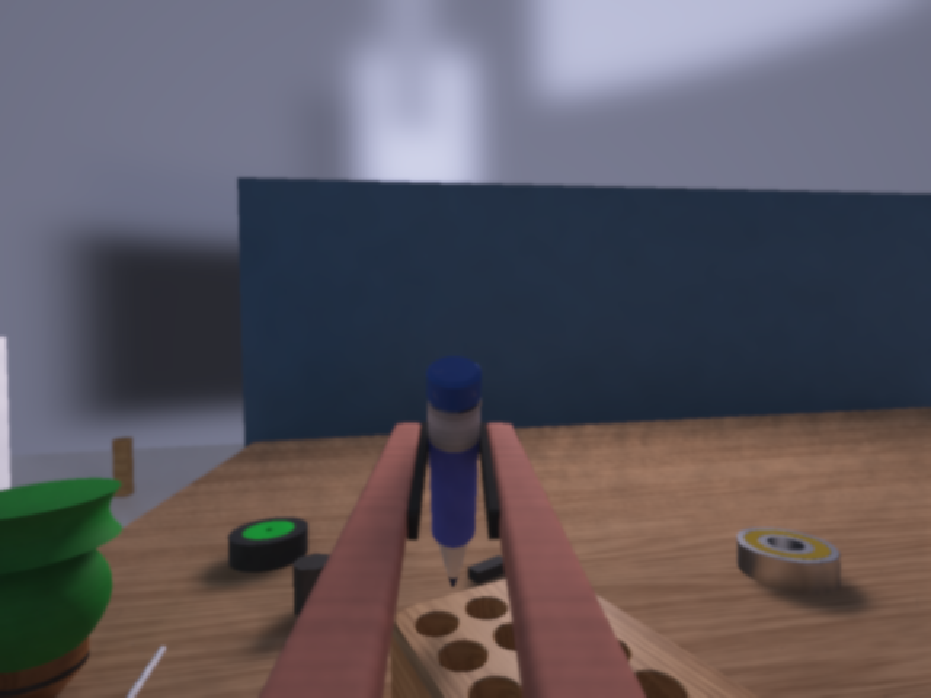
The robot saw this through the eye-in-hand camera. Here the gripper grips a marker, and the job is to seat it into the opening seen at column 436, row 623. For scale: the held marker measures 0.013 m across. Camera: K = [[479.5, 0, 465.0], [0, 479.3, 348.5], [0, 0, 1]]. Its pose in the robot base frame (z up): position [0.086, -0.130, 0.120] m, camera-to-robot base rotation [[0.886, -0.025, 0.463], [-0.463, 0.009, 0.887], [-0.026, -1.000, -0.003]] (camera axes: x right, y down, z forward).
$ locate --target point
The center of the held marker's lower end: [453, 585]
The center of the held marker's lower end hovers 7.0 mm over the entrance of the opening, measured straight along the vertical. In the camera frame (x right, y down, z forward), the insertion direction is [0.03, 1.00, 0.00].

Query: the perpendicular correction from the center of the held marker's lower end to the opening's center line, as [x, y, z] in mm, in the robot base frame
[-8.6, -5.6, 0.0]
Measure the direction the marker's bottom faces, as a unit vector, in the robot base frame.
[0.20, 0.48, -0.86]
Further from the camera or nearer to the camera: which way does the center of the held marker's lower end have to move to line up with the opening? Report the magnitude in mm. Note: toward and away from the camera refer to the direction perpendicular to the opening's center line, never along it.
8.7 mm nearer
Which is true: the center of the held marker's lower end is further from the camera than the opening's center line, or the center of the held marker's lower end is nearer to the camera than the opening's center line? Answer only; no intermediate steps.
Further
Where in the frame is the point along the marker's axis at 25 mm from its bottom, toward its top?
[453, 535]
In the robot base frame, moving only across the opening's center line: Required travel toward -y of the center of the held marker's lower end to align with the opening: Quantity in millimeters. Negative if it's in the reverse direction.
5.6
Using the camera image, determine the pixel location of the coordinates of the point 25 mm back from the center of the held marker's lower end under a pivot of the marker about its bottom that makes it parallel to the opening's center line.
[451, 509]
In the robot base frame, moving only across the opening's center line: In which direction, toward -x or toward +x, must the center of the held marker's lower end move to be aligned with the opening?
-x
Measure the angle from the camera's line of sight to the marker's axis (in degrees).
32
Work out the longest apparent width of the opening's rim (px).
44
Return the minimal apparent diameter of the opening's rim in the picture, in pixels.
25
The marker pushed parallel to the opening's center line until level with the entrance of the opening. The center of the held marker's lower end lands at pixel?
[453, 607]
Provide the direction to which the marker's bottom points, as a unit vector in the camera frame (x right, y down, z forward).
[-0.02, 0.85, 0.52]
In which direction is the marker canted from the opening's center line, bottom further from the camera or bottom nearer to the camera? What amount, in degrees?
31 degrees further
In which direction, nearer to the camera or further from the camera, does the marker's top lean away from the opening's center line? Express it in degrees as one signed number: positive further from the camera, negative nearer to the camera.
-31
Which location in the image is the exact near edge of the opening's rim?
[436, 636]
